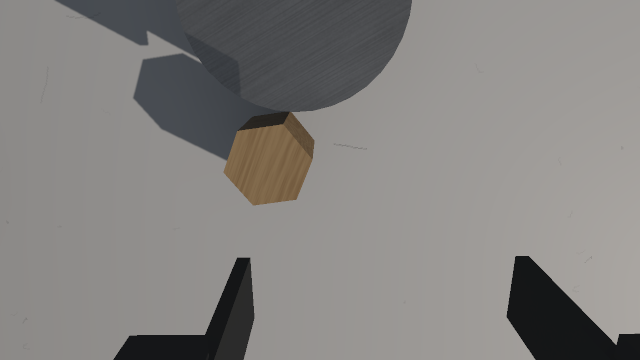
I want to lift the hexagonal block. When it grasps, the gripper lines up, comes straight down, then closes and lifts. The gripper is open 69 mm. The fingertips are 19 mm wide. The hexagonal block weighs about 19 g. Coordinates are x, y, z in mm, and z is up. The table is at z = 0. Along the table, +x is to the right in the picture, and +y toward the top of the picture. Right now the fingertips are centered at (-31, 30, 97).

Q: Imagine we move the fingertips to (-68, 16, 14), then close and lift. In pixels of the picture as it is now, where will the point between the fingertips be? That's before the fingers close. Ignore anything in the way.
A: (279, 214)

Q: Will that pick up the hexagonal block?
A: No.
